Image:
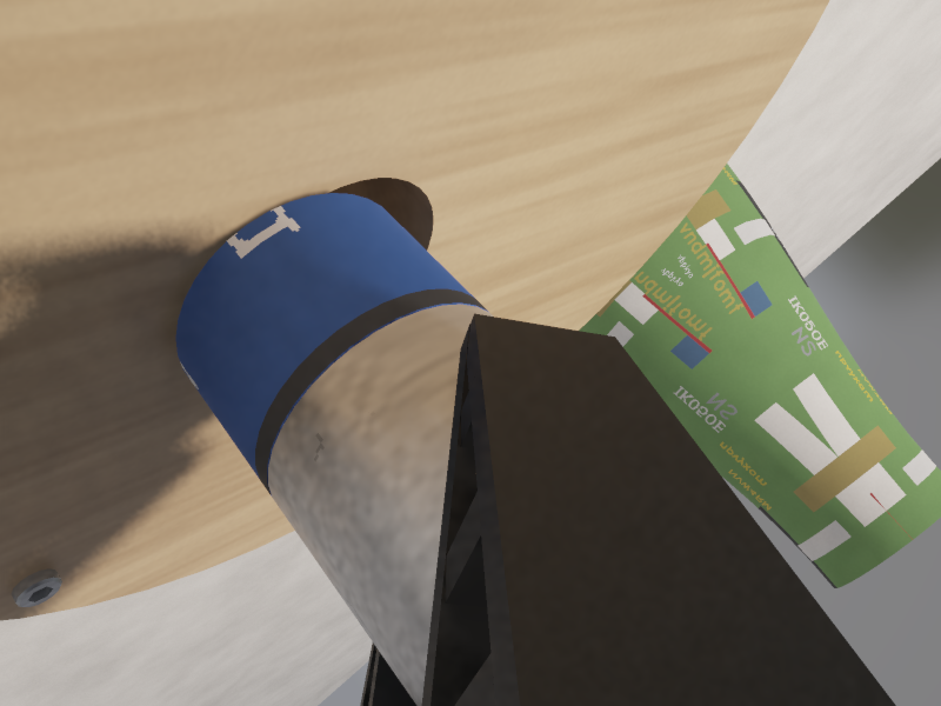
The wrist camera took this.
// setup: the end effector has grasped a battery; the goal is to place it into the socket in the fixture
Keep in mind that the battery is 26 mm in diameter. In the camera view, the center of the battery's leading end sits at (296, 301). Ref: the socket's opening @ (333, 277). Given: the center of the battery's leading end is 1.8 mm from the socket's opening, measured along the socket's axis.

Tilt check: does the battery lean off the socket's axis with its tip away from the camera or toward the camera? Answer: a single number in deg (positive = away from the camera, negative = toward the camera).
7.8

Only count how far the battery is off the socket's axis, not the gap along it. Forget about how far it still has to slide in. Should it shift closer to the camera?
No

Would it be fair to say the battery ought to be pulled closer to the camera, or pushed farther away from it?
pushed

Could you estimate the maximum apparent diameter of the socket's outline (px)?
249 px

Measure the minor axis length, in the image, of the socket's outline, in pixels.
133 px

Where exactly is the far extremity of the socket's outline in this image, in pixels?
(368, 324)

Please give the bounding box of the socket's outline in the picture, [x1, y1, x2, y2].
[221, 178, 433, 365]

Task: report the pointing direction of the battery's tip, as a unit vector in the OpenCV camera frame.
[-0.60, -0.62, 0.50]

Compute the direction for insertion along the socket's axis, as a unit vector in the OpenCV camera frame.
[-0.61, -0.70, 0.38]

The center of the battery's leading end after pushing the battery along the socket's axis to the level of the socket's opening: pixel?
(287, 289)
